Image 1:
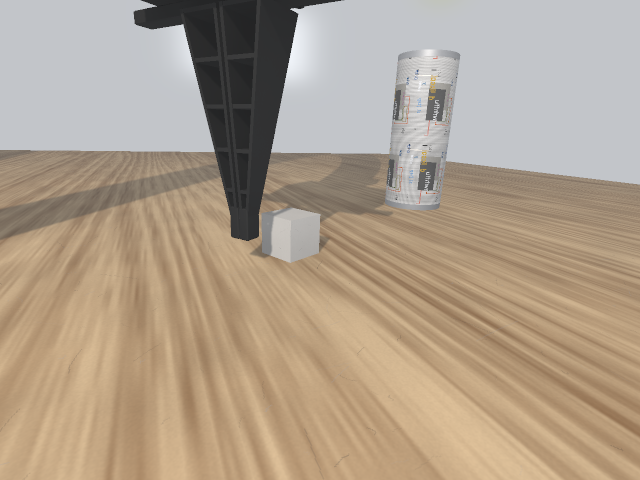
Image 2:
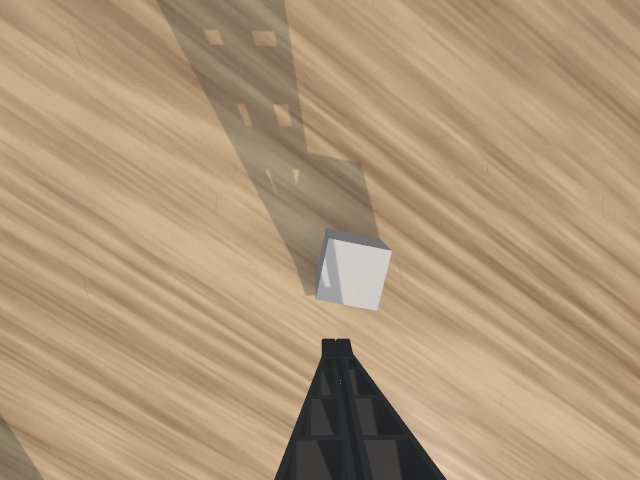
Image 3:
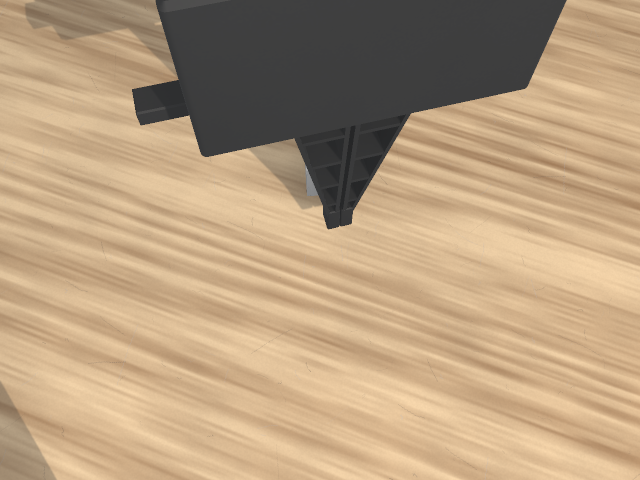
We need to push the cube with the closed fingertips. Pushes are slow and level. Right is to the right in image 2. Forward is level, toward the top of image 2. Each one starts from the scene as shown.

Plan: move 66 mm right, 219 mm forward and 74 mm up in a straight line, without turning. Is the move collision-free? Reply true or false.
false

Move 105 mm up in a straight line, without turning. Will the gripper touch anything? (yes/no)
no

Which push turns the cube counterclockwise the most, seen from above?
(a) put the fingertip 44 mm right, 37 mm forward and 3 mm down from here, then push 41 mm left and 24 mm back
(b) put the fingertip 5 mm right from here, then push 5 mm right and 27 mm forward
(b)

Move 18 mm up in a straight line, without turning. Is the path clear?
Yes.

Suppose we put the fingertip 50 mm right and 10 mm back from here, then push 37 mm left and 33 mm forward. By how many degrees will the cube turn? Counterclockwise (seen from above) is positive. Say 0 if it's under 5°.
-10

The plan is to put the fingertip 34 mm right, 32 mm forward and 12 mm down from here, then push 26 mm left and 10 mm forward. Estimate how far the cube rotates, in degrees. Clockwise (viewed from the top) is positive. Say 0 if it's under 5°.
-45

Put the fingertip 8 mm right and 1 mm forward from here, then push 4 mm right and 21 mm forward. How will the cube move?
It slides, and turns counterclockwise by about 15° (seen from above).

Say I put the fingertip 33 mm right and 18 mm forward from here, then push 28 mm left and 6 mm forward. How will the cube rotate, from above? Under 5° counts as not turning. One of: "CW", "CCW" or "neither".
CW

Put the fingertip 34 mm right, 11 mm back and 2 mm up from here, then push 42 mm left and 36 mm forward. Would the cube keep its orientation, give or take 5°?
No

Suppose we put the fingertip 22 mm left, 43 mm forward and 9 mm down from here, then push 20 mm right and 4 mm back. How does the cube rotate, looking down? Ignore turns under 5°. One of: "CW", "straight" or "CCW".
CW
